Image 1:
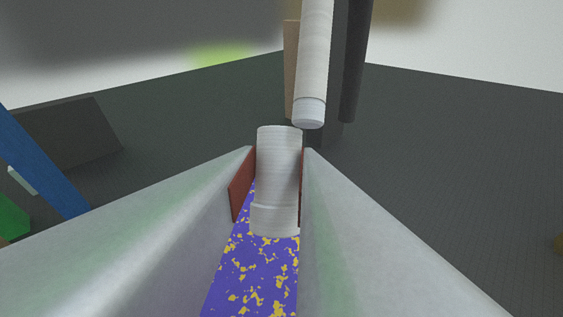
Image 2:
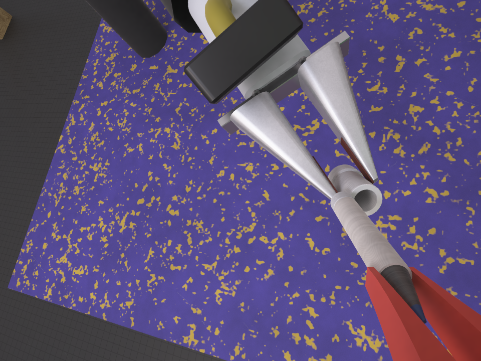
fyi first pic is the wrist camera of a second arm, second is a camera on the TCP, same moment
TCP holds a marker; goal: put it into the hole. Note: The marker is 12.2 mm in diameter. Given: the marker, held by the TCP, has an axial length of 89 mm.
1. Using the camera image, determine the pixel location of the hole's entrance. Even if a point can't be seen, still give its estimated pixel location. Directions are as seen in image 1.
(280, 129)
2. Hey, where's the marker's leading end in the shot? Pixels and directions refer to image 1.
(307, 125)
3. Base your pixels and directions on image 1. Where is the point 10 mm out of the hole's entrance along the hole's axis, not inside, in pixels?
(281, 105)
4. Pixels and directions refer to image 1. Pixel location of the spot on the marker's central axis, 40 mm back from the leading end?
(316, 24)
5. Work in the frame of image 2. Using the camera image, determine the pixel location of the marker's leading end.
(341, 201)
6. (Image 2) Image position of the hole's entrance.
(365, 200)
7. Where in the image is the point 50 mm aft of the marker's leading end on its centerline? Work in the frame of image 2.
(374, 249)
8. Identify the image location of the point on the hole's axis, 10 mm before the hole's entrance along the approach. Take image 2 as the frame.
(372, 207)
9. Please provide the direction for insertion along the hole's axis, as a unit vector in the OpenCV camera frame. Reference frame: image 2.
[0.00, -0.27, 0.96]
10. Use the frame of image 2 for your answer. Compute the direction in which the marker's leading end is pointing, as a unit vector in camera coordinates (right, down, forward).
[0.02, -0.33, 0.95]
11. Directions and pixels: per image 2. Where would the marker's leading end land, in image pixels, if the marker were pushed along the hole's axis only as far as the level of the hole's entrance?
(341, 201)
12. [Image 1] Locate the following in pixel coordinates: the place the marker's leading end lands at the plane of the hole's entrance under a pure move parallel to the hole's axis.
(307, 127)
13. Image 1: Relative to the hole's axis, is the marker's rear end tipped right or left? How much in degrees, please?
Right, 3 degrees
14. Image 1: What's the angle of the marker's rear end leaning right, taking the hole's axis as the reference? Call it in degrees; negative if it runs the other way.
3
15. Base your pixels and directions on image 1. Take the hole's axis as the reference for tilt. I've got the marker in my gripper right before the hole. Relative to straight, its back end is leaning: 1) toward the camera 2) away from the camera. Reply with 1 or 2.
2
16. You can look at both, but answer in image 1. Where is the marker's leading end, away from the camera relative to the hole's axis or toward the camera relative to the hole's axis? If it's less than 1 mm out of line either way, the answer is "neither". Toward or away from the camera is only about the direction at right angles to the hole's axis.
Toward
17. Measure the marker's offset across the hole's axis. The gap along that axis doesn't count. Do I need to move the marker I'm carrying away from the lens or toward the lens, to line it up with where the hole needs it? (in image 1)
I need to move it away from the lens.
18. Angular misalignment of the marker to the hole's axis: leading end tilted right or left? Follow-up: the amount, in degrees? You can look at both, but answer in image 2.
Right, 1 degree
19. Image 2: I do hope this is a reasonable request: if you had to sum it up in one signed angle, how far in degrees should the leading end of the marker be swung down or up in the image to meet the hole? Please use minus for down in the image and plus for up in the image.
-3°
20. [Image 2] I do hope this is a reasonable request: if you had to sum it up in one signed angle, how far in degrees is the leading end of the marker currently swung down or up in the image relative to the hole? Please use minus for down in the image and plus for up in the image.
+3°
